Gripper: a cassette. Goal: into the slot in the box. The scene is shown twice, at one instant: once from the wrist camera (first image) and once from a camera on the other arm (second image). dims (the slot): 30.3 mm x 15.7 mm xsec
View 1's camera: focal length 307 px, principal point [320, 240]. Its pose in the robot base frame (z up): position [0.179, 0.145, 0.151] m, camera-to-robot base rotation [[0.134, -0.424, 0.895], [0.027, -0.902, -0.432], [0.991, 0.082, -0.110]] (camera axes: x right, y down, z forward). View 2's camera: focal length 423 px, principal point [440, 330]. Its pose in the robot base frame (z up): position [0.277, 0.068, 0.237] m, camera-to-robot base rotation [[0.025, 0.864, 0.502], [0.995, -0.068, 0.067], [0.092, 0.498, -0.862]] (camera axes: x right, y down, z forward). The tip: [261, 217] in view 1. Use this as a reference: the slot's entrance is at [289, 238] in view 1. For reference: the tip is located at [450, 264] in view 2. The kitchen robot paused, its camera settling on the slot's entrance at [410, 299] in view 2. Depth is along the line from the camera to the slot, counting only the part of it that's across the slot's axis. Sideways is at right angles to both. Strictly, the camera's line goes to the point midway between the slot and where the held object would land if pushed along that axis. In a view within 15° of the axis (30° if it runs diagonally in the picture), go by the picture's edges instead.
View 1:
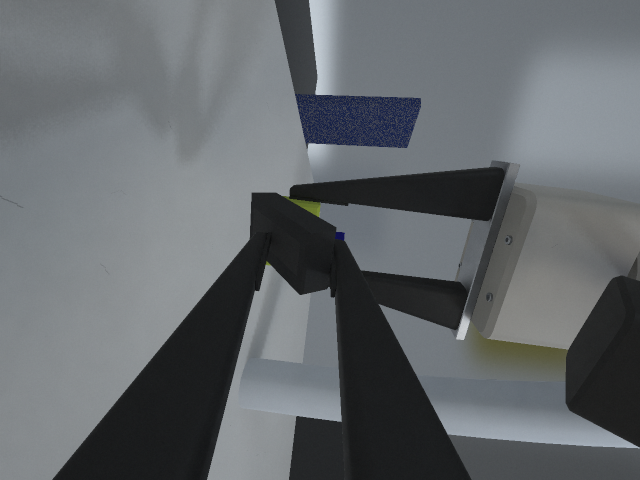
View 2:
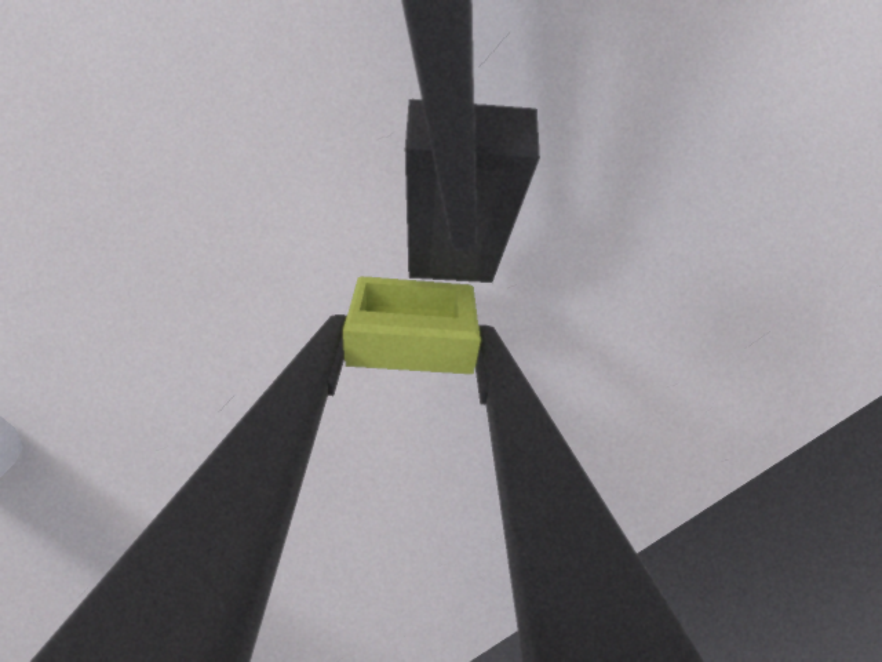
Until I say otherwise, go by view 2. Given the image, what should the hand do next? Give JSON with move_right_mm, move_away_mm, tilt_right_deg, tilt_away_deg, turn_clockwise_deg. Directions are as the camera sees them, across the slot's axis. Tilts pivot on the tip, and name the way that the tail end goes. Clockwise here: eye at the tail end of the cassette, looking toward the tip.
{"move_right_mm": -12.1, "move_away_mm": -16.4, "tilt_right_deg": 0, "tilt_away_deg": 31, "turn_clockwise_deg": 0}
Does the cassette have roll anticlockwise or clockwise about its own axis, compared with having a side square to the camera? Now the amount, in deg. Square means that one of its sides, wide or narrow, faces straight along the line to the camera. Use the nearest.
Anticlockwise, 7°
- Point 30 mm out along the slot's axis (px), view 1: [285, 259]
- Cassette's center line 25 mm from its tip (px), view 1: [281, 232]
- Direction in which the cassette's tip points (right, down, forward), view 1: [-0.53, -0.36, 0.77]
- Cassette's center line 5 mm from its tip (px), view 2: [452, 256]
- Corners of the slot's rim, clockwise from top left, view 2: [366, 282], [456, 289], [458, 318], [359, 310]
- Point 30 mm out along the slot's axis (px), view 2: [416, 210]
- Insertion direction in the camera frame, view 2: [-0.10, 0.78, 0.62]
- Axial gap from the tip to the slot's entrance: 5.0 mm
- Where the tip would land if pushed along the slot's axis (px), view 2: [449, 276]
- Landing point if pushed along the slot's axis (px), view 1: [263, 214]
